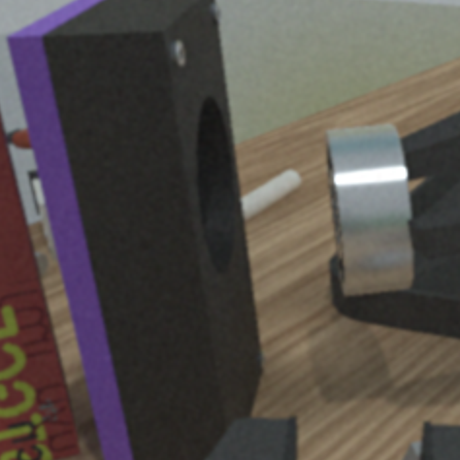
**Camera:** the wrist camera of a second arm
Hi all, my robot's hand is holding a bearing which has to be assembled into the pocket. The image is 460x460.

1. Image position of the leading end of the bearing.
[335, 213]
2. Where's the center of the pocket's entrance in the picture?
[217, 186]
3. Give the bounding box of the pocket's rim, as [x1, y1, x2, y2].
[196, 96, 235, 273]
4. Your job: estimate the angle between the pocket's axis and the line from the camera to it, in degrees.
78 degrees
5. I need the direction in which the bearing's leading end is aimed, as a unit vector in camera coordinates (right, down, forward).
[-0.98, 0.12, -0.13]
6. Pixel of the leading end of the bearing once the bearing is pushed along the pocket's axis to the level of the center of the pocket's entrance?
[227, 218]
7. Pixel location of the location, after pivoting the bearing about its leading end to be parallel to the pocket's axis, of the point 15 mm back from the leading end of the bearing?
[396, 211]
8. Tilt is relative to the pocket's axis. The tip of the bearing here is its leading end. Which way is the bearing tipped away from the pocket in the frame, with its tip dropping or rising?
dropping
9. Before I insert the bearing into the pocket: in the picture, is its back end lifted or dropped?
Lifted
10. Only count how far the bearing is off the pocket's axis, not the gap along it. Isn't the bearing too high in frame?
No
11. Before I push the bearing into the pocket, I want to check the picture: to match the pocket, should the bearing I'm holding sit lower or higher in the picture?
higher
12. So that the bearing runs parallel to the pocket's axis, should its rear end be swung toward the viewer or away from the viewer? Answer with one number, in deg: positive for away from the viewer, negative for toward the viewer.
-8
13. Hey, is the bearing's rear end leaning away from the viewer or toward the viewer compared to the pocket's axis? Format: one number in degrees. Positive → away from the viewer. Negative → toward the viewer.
8
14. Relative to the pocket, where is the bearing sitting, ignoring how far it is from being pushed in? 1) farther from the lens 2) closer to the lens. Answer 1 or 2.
1
